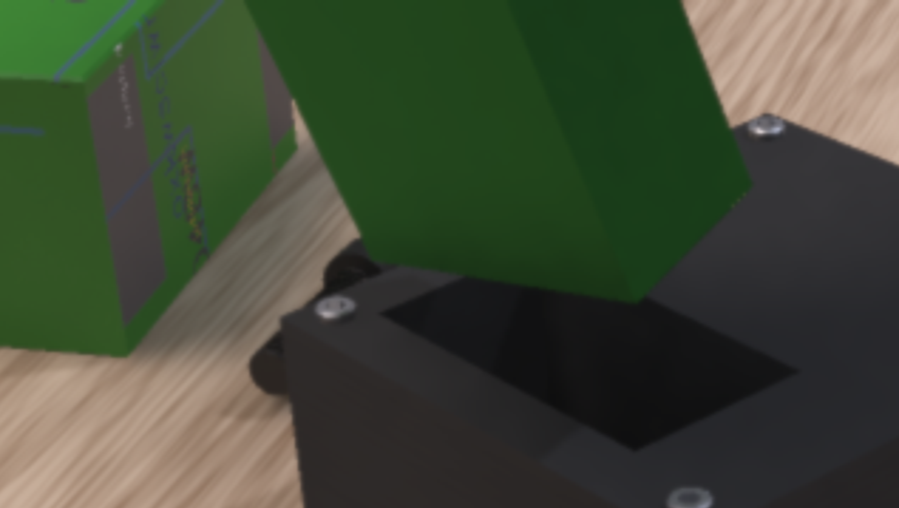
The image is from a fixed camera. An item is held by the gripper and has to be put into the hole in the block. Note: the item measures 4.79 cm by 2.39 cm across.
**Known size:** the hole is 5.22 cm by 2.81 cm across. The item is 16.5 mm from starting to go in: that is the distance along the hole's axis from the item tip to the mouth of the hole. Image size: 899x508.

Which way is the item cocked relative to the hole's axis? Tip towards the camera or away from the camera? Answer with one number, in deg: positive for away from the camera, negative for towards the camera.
+4

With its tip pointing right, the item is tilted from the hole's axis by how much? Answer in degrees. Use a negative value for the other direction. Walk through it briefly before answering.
Tip at [558, 228]
30 mm back along its center line: [468, 25]
If it were straight, that would be at [544, 2]
The difference has a component of 77.1 px left
At about 8.28 px/mm, that's 77.1 / 8.28 = 9.3 mm
Its top leans asin(9.3 / 30) = 18° that way, so its tip points right
Final answer: +18

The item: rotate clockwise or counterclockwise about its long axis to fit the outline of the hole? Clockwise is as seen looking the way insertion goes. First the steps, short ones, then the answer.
Across its tip, its midline runs from [503, 282] to [612, 176]
Matched to the hole, that would run from [495, 280] to [620, 178]
So it's rolled about 8° counterclockwise
Final answer: Clockwise
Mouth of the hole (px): [583, 341]
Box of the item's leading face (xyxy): [381, 162, 747, 303]
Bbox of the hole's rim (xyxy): [377, 244, 801, 452]
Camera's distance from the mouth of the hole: 36.7 cm
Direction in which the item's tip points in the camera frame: [0.37, 0.72, 0.59]
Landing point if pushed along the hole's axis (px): [565, 344]
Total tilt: 18°
